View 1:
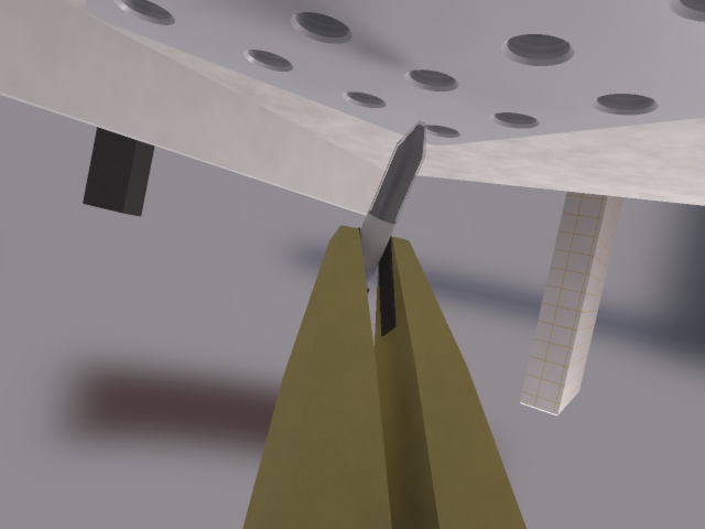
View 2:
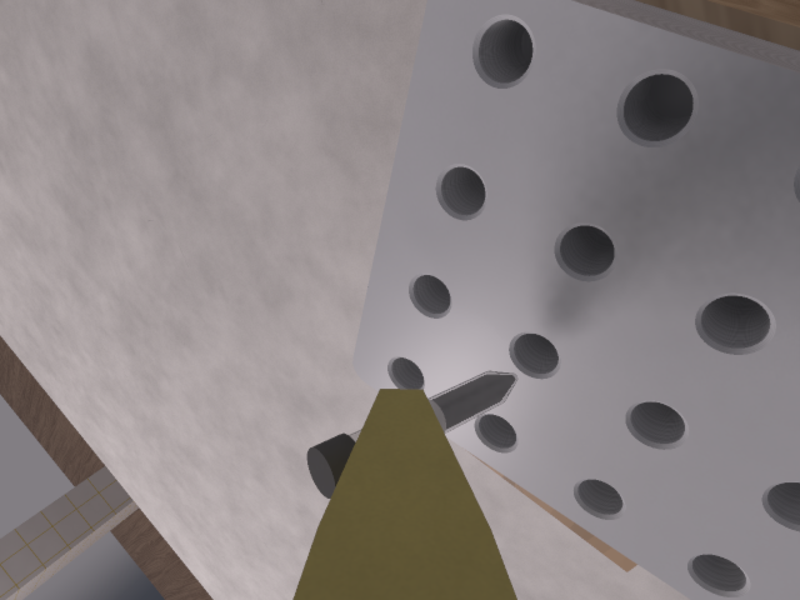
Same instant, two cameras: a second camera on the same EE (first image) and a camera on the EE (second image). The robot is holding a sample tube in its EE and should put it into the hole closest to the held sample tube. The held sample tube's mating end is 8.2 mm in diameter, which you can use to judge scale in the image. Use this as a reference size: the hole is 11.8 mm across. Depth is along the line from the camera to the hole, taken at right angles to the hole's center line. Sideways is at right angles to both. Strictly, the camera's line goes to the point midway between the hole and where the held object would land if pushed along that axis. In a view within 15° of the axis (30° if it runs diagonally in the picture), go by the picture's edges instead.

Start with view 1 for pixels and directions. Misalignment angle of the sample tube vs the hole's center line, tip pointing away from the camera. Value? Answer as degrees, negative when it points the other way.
-14.7
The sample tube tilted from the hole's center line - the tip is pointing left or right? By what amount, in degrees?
Right, 11.8°
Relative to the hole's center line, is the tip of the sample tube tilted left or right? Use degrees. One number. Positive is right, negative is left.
+11.8
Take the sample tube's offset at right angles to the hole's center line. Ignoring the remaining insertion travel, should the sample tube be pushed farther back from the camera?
No.
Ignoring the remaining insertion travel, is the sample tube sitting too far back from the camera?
Yes.
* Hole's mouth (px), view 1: [431, 81]
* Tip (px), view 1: [423, 122]
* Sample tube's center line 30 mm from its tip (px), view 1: [377, 228]
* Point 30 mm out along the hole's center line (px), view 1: [406, 198]
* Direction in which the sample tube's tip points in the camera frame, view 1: [0.37, -0.88, -0.30]
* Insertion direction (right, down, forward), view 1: [0.21, -0.98, -0.04]
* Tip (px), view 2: [514, 377]
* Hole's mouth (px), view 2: [534, 355]
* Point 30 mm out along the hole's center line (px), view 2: [482, 426]
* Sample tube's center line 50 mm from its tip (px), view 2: [340, 463]
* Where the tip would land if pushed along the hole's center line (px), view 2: [530, 356]
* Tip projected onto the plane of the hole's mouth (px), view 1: [431, 82]
